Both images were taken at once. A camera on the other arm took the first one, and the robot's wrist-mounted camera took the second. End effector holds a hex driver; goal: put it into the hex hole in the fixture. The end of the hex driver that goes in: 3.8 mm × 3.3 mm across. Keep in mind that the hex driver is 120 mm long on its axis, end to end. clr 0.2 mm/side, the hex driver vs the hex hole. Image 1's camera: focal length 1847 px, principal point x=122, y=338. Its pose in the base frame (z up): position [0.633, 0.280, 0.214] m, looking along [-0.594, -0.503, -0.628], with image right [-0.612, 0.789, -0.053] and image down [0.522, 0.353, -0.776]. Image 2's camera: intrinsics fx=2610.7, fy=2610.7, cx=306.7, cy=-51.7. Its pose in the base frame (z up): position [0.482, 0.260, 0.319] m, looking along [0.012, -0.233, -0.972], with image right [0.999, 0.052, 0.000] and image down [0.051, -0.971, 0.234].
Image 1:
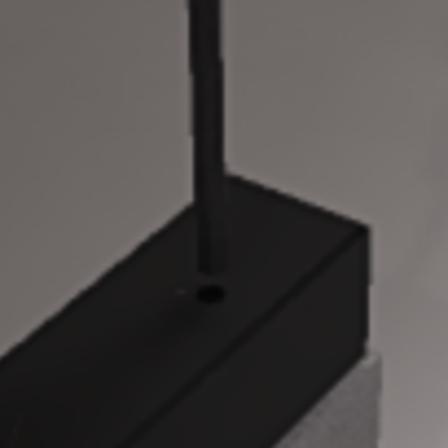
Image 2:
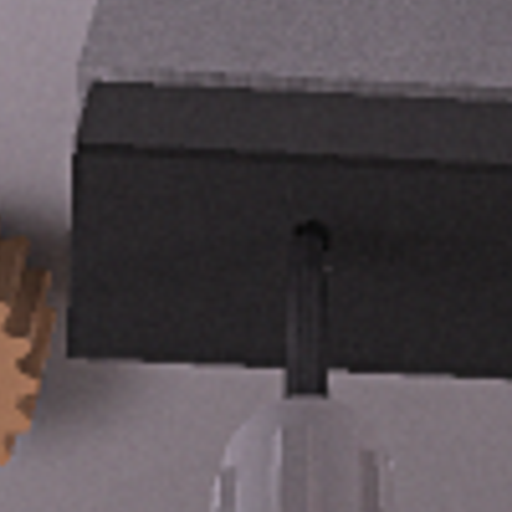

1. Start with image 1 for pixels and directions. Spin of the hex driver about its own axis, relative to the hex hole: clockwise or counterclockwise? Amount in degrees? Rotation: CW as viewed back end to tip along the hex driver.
Can't tell exactly from this view: probably between 20° clockwise and 13° counterclockwise. A closer look or another angle would help.
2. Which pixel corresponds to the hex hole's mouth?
x=210, y=294
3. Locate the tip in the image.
x=212, y=268
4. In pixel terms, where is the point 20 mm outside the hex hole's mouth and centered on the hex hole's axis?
x=206, y=159
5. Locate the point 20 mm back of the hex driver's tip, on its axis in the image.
x=208, y=131
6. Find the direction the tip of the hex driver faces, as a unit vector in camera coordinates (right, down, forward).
[0.05, 0.78, 0.63]
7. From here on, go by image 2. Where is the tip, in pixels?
x=306, y=250
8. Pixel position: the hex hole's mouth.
x=312, y=237
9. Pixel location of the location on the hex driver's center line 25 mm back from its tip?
x=306, y=347
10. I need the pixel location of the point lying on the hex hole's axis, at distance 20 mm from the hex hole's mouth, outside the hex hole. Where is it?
x=313, y=311
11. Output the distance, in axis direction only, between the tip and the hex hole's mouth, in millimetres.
3.5
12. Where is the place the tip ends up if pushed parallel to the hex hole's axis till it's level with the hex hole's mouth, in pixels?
x=306, y=238
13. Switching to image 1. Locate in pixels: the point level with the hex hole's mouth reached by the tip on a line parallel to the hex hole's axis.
x=212, y=291
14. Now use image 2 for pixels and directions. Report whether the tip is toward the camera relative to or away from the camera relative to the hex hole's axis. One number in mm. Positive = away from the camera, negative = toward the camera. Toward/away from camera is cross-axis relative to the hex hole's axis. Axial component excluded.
0.1
